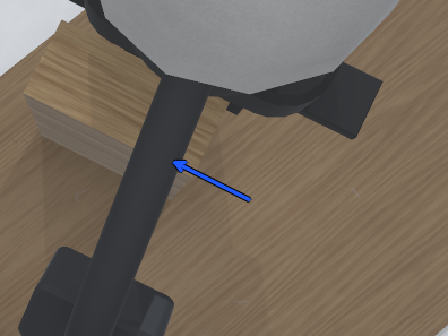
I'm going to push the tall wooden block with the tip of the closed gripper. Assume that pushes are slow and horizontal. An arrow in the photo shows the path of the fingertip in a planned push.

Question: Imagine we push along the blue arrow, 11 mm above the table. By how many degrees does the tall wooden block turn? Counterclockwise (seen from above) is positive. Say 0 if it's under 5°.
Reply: 0
